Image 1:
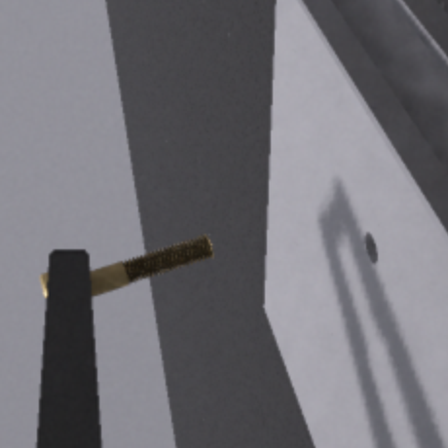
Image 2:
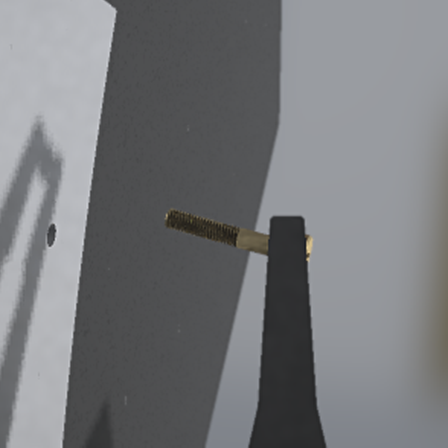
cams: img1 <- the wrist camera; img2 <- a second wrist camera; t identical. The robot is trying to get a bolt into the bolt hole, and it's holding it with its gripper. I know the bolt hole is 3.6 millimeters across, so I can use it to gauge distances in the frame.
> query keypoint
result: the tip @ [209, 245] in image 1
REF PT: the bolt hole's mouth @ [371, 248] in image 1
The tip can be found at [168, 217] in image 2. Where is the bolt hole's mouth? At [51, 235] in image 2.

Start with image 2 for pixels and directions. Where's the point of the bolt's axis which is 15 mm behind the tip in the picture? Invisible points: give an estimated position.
[269, 245]
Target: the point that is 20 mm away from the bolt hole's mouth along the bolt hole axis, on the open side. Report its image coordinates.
[182, 256]
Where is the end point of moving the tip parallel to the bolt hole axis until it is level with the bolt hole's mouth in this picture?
[52, 199]
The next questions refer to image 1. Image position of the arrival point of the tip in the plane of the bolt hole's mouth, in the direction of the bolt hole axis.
[353, 224]
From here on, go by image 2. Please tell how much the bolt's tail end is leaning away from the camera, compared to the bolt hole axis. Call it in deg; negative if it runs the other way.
-5
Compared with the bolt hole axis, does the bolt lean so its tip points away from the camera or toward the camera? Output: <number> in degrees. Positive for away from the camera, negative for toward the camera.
5
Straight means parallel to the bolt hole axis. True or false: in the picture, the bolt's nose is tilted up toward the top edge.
True
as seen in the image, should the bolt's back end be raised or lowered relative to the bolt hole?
it should be raised.
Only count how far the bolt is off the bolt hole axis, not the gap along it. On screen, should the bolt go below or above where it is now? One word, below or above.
below
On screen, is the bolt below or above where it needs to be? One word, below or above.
above
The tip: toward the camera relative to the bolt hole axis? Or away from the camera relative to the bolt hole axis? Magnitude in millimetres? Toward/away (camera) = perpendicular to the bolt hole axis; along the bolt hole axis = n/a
Toward, 1.8 mm
